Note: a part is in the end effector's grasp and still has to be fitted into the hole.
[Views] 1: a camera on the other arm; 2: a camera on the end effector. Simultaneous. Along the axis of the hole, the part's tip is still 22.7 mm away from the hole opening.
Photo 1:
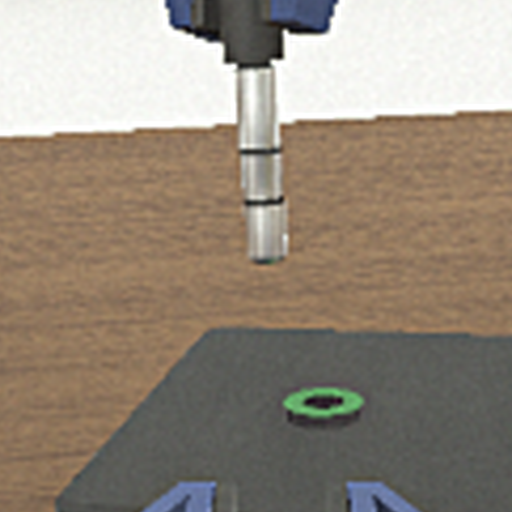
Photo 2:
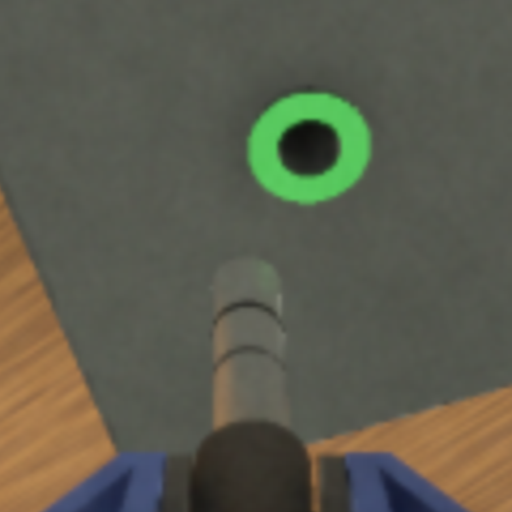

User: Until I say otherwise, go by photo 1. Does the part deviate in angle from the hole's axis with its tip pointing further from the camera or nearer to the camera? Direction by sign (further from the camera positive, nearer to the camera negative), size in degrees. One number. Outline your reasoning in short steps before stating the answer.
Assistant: If it were straight, the part would be seen about 76° from end-on
It's seen about 79° from end-on
Its tail end leans 79 - 76 = 3° further from the camera, so its tip points nearer to the camera
Answer: -3

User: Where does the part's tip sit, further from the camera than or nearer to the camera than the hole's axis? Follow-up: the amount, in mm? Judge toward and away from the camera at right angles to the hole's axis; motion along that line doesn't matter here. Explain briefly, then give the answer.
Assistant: Photo 1: tip at [267, 260], hole at [323, 401]
Photo 2: tip at [246, 281], hole at [309, 148]
Let g be the gap along the axis, d the offset away from photo 1's camera, and s the offset to the right in photo 1
s ≈ -8.1 mm
In photo 1 it looks 22.0 mm out along the axis: 0.94 g + 0.34 d + 0.01 s = 22.0
In photo 2 it looks 10.9 mm out along the axis: 0.47 g - 0.84 d - 0.27 s = 10.9
Solving: g = 22.7 mm, d = 2.3 mm
Answer: 2.3 mm further

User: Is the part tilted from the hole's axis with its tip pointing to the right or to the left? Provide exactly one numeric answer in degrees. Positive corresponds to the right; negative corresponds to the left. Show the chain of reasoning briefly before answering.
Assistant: Tip at [267, 260]
30 mm back along its center line: [254, 61]
If it were straight, that would be at [260, 61]
The difference has a component of 6.6 px to the left
At about 6.71 px/mm, that's 6.6 / 6.71 = 1.0 mm
Its tail end leans asin(1.0 / 30) = 2° that way, so its tip points to the right
Answer: 2
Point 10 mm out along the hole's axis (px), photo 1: [321, 341]
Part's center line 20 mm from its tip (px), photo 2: [249, 399]
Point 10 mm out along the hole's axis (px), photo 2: [319, 194]
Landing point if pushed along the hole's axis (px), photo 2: [231, 168]
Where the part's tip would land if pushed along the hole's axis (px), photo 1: [272, 399]
